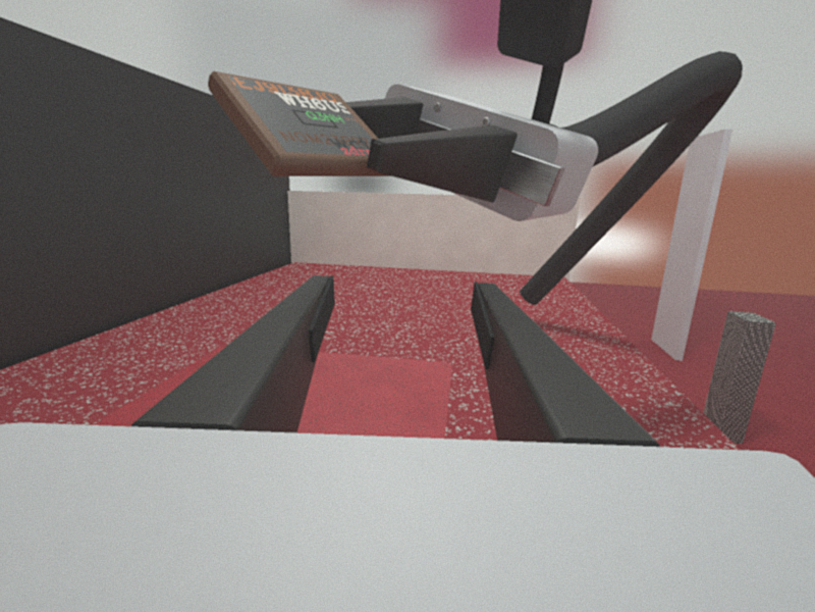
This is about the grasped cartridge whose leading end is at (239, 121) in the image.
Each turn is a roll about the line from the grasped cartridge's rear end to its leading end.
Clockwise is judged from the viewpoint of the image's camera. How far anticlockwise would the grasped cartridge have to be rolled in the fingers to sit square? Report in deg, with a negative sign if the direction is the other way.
21
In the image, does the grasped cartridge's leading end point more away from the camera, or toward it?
toward
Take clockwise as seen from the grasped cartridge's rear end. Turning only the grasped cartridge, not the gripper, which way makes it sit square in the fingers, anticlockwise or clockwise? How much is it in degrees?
21 degrees clockwise
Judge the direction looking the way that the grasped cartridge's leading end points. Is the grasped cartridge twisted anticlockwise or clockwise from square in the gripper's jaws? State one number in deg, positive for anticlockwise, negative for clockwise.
21
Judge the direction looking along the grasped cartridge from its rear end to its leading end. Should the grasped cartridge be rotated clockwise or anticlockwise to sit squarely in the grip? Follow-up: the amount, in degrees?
21 degrees clockwise
